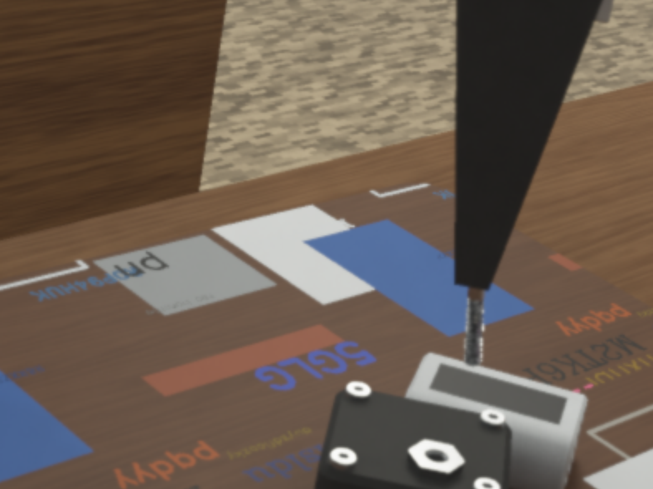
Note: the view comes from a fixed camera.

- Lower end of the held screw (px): (472, 362)
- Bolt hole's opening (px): (436, 455)
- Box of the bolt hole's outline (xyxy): [427, 450, 446, 461]
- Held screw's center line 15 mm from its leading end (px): (475, 305)
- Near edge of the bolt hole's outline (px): (435, 460)
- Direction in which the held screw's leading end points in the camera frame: [-0.01, 0.93, 0.36]
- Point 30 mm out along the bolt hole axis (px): (459, 346)
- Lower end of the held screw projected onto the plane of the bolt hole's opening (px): (451, 459)
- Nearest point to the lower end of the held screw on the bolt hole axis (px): (456, 359)
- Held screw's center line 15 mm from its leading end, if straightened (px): (484, 306)

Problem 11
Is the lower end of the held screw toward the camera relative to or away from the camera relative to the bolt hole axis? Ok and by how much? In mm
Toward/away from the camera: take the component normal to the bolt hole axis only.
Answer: 0 mm

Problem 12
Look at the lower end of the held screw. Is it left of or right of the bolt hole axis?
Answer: Right

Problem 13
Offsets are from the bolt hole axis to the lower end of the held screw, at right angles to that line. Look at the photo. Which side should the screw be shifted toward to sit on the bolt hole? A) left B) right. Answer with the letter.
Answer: A

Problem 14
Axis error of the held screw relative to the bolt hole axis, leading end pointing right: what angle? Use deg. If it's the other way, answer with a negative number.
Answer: 8.0

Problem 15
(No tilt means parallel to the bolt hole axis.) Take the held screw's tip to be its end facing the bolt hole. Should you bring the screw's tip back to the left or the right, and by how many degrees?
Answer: The left, 8.0°
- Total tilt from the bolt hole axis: 8.0°
